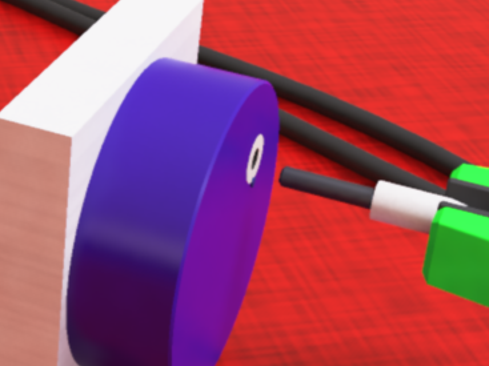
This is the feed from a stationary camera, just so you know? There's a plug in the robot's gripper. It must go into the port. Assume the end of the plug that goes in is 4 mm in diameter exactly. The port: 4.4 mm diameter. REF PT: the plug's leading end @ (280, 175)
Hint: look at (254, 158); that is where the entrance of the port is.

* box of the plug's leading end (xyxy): [278, 168, 283, 182]
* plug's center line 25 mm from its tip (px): (413, 209)
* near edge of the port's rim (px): (252, 158)
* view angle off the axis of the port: 78°
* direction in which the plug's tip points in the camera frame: [-0.91, -0.23, 0.34]
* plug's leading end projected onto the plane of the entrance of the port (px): (256, 169)
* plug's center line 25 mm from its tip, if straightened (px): (413, 209)
